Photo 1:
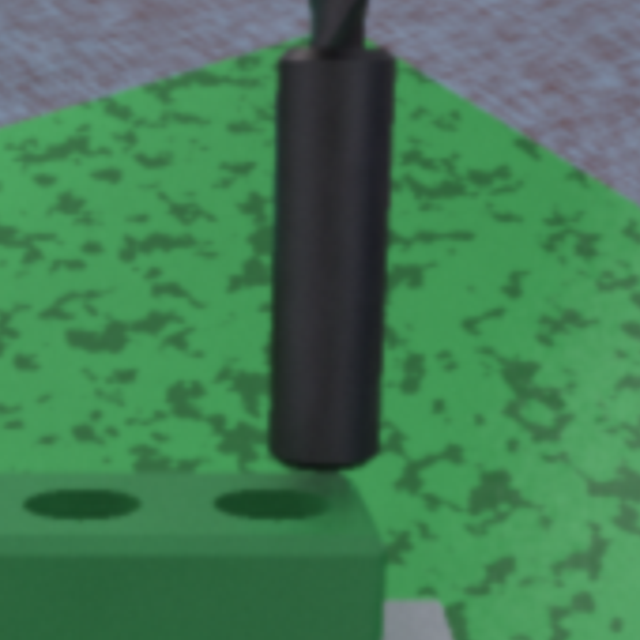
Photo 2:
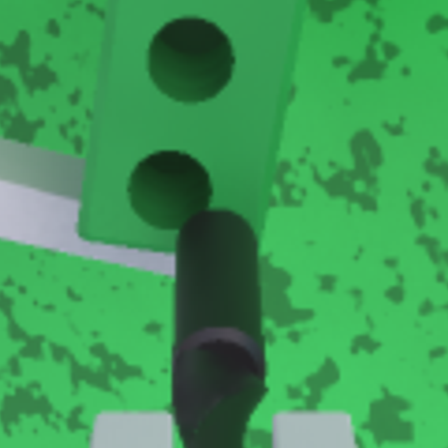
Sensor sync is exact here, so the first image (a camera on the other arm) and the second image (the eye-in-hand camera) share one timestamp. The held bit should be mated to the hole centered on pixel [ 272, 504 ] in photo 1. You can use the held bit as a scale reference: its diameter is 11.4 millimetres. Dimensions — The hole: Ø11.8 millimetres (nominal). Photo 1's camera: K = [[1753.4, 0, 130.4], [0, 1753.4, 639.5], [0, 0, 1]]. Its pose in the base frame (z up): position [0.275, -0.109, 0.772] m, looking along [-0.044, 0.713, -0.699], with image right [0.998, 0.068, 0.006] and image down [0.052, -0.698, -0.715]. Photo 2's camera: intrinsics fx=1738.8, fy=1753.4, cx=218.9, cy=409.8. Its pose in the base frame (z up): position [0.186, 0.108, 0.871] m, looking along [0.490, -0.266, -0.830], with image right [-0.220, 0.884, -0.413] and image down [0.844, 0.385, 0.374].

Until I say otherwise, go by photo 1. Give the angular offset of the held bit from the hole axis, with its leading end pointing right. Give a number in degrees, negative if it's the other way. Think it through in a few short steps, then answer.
Leading end at (322, 461)
30 mm back along its center line: (333, 158)
If it were straight, that would be at (334, 158)
The difference has a component of 1.1 px left
At about 10.4 px/mm, that's 1.1 / 10.4 = 0.1 mm
Its tail end leans asin(0.1 / 30) = 0° that way
Final answer: 0

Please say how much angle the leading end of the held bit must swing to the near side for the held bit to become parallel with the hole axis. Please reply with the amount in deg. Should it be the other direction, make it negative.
-1

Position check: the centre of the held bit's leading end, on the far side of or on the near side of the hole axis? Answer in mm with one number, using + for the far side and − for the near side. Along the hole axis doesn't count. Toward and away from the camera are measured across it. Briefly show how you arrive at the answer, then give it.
Photo 1: leading end at (322, 461), hole at (272, 504)
Photo 2: leading end at (216, 243), hole at (169, 190)
Let g be the gap along the axis, d the offset away from photo 1's camera, and s the offset to the right in photo 1
s ≈ 4.9 mm
In photo 1 it looks 4.5 mm out along the axis: 0.96 g + 0.26 d = 4.5
In photo 2 it looks 7.0 mm across the axis (right is positive): 0.98 d - 0.18 s = 7.0
Solving: g = 2.5 mm, d = 8.0 mm
Final answer: 8.0

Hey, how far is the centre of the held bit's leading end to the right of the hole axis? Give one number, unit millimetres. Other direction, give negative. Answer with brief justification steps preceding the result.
Leading end at (322, 461), hole at (272, 504)
Gap along the axis ≈ 2.5 mm
Pushed straight in, it lands at (321, 484)
Its miss has a component of 49.1 px right
Scale that way ≈ 9.95 px/mm
Offset = 49.1 / 9.95 = 4.9 mm
Final answer: 4.9
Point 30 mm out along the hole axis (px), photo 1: (280, 192)
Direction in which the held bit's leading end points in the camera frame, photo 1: [0.00, 0.94, 0.33]
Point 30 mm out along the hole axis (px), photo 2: (163, 278)
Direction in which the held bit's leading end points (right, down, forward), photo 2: [-0.01, -0.47, 0.88]
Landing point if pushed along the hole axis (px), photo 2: (216, 236)
